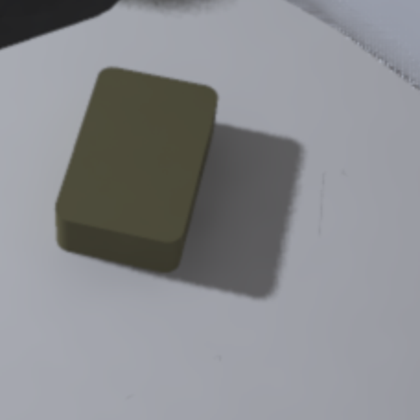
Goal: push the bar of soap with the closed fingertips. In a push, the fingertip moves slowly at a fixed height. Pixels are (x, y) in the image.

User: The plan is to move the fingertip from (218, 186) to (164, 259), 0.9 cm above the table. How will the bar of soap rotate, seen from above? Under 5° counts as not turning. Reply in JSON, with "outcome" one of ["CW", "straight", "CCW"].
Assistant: {"outcome": "CW"}
